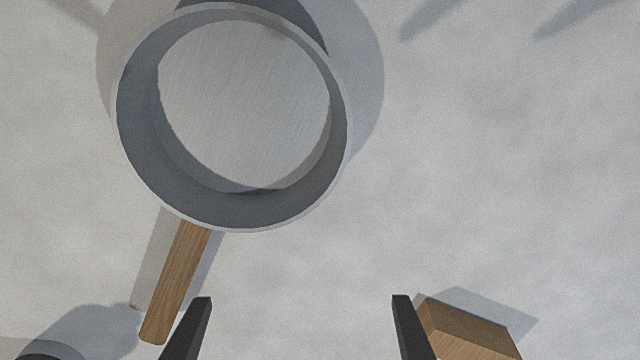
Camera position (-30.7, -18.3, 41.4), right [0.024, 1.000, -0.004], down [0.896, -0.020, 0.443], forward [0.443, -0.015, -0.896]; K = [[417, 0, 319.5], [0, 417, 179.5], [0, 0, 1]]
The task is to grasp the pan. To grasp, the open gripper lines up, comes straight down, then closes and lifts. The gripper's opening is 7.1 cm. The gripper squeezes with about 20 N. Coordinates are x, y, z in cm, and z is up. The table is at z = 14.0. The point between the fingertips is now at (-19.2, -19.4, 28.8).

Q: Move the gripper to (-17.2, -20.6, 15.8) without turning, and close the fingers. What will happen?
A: It swings in the fingers, since they grip too far from its center of mass.

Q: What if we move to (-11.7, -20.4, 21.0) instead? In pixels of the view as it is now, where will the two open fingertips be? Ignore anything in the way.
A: (240, 306) and (351, 305)

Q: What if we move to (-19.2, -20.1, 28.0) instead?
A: (199, 287) and (372, 285)

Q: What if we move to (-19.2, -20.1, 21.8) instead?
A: (229, 211) and (359, 209)

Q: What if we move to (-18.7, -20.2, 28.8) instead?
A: (192, 310) and (370, 308)

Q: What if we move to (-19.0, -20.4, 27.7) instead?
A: (195, 285) and (364, 283)

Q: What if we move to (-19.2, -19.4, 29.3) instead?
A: (208, 310) and (393, 308)

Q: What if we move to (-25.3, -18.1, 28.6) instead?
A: (225, 154) and (440, 151)

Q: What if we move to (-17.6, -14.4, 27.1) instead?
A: (336, 300) and (497, 298)
